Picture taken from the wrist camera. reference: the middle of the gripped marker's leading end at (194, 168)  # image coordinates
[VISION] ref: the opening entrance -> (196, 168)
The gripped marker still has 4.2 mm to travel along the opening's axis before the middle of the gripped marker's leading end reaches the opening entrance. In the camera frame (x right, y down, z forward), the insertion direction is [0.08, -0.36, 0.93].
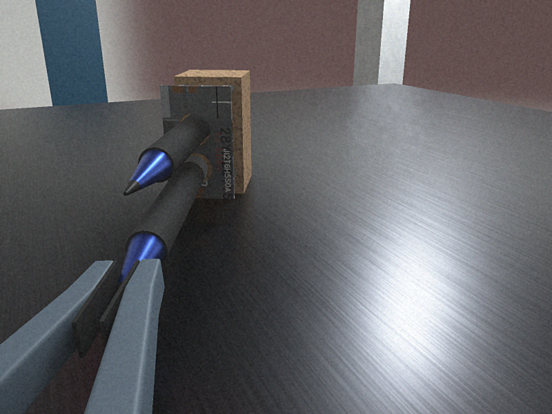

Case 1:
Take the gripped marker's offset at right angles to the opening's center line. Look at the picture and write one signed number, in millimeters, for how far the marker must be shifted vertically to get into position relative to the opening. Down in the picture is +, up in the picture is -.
+1.5 mm
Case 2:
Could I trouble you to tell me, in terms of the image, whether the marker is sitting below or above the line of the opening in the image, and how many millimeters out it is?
Above, 1.5 mm
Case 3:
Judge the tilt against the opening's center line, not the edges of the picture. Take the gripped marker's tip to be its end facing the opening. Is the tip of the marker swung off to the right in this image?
No.
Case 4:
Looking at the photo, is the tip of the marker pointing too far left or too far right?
It's pointing too far left.
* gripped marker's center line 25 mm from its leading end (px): (185, 183)
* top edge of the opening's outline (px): (195, 153)
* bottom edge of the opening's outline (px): (197, 183)
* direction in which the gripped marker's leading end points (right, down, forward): [0.02, -0.37, 0.93]
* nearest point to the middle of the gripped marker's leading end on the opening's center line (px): (194, 170)
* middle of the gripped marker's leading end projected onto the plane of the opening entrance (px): (196, 166)
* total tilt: 3°
